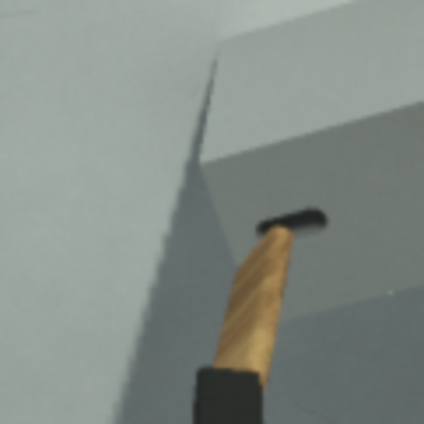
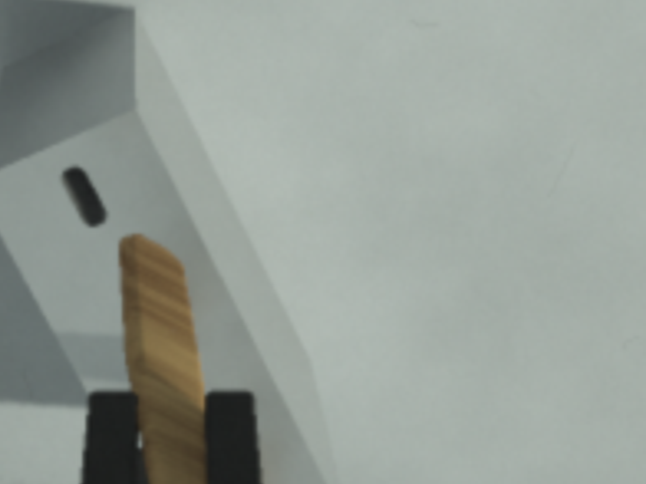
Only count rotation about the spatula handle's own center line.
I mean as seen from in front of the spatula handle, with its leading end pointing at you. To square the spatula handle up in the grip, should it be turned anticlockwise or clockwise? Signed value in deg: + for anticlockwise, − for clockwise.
-31.4
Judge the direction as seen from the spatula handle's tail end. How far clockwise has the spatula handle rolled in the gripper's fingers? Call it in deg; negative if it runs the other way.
31.4
